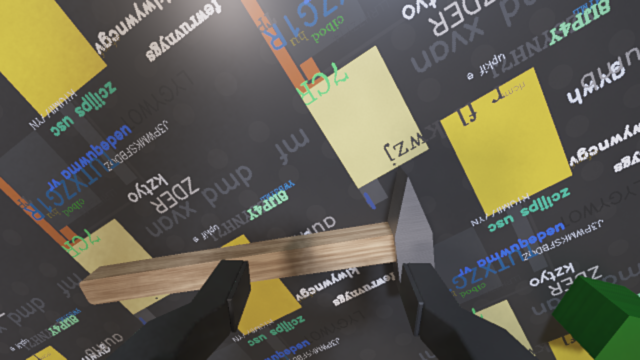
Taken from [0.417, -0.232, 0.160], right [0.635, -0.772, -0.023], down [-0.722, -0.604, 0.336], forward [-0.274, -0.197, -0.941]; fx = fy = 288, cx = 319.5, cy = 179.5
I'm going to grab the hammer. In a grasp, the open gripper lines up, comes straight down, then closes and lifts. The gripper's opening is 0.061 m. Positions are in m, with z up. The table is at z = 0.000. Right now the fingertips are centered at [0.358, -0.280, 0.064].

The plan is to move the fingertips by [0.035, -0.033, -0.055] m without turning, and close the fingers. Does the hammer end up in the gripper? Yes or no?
Yes

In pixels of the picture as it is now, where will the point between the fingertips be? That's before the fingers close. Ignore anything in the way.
[408, 206]

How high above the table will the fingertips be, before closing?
0.008 m

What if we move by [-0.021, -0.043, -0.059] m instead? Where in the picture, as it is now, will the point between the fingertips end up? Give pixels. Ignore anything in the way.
[355, 272]
